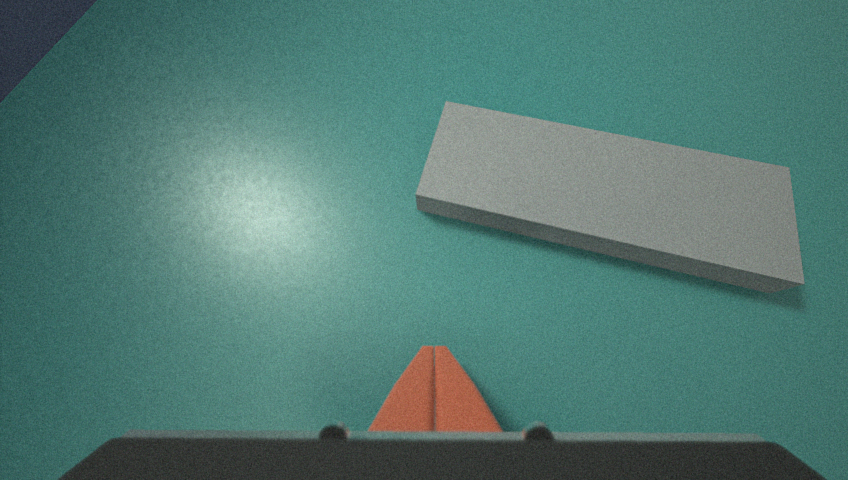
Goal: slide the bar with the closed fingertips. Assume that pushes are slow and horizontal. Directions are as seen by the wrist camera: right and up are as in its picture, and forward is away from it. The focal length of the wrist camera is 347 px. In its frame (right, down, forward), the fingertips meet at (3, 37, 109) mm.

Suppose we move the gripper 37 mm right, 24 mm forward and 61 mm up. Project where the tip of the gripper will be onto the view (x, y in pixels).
(528, 176)

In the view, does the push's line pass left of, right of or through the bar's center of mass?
Left of it

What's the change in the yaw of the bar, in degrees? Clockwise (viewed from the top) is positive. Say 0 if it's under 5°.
18
